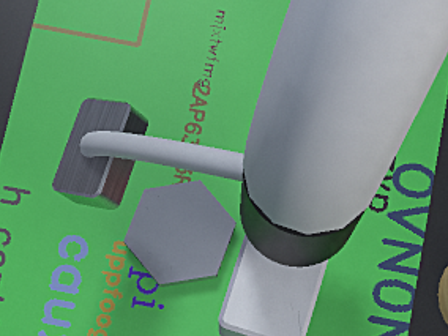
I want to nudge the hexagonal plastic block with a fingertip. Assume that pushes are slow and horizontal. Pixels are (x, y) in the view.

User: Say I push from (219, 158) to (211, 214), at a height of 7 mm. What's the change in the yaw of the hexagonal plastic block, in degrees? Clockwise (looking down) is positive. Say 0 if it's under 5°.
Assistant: 16
